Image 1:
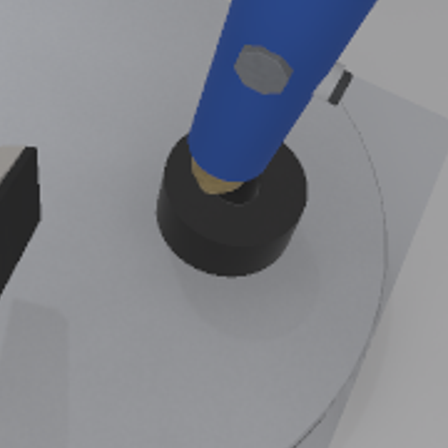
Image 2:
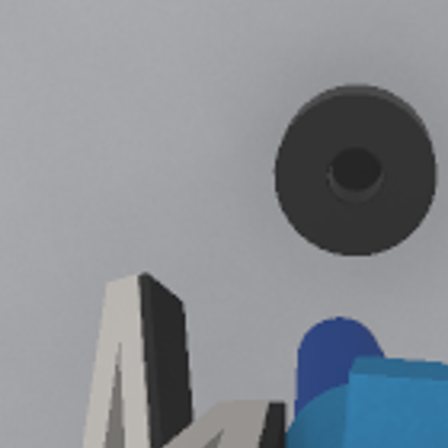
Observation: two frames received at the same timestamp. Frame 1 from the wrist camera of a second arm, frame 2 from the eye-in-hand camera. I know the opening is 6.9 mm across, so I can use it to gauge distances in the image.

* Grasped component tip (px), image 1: (211, 183)
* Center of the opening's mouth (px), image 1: (236, 181)
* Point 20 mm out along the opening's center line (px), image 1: (264, 99)
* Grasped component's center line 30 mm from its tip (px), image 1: (288, 24)
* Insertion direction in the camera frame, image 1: [-0.16, 0.51, 0.85]
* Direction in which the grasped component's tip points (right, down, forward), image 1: [-0.24, 0.49, 0.84]
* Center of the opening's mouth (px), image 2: (355, 176)
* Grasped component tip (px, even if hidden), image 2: (334, 339)
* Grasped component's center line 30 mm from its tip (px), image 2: (351, 413)
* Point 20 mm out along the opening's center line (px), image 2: (353, 207)
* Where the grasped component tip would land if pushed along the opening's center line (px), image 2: (338, 295)
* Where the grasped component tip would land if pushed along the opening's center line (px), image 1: (186, 265)
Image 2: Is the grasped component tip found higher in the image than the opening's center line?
No
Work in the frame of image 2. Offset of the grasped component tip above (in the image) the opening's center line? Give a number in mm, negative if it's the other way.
-15.6
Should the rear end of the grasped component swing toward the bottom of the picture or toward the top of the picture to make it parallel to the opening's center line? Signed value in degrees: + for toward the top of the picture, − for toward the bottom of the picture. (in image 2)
-1
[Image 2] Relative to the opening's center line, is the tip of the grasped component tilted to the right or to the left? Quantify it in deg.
Left, 5 deg
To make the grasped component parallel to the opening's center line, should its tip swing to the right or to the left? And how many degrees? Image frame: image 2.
Right, 5 deg
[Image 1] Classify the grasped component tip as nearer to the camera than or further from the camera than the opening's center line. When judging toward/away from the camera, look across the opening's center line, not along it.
Nearer
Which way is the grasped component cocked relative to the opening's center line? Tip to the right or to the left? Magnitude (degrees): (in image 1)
Left, 5 deg
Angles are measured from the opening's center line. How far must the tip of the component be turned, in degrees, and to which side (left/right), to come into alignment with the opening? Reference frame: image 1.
5 degrees, right
